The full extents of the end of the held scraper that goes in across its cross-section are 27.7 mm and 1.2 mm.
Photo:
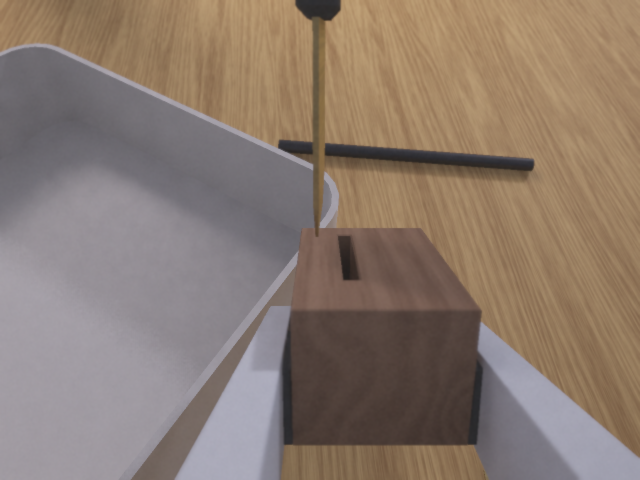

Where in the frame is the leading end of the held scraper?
[319, 218]
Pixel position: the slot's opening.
[347, 254]
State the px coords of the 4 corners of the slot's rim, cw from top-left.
[337, 234], [350, 234], [359, 279], [343, 279]
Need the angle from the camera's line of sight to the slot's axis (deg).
70.9
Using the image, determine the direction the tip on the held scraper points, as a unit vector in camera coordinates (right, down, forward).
[0.00, 0.92, 0.39]
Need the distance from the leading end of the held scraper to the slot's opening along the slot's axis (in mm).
6.9
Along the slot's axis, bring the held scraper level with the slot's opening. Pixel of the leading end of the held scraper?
[319, 247]
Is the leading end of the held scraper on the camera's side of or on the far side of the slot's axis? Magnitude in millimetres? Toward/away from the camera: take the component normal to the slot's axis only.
4.6 mm to the far side
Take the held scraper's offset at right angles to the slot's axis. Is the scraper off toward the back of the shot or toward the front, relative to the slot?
Toward the back
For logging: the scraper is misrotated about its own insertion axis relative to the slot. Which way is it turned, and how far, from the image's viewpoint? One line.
clockwise 2.7 degrees
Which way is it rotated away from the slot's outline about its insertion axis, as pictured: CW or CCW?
CW
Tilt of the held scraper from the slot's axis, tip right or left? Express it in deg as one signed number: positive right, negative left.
-0.3
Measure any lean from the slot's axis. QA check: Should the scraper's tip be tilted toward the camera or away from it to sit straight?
The tip should be tilted 6.0° toward the camera.
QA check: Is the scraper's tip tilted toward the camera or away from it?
The tip is tilted 6.0° away from the camera.
